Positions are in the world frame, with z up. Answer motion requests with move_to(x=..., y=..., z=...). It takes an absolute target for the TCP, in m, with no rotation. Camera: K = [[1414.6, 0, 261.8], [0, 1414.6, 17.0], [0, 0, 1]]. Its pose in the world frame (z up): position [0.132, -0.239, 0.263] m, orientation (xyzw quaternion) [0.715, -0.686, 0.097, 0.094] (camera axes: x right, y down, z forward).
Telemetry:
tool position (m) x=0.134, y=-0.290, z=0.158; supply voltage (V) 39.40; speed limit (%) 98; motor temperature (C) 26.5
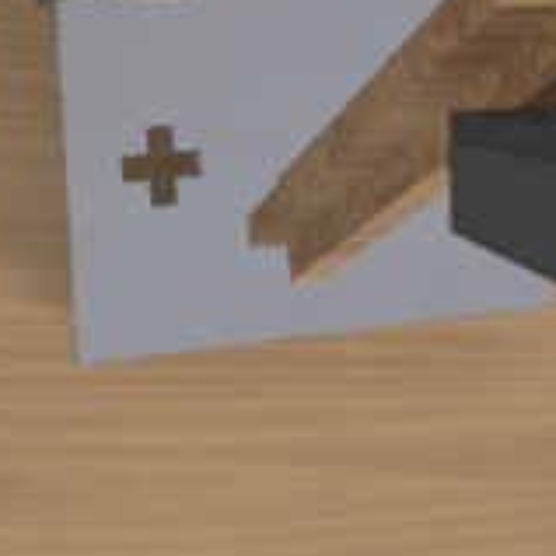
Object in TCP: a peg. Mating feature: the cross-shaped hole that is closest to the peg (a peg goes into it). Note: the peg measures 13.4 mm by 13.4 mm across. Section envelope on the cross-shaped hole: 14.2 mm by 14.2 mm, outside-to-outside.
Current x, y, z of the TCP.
x=0.134, y=-0.290, z=0.158
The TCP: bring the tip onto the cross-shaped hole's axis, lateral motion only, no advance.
move_to(x=0.134, y=-0.287, z=0.158)
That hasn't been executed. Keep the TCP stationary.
move_to(x=0.134, y=-0.290, z=0.158)
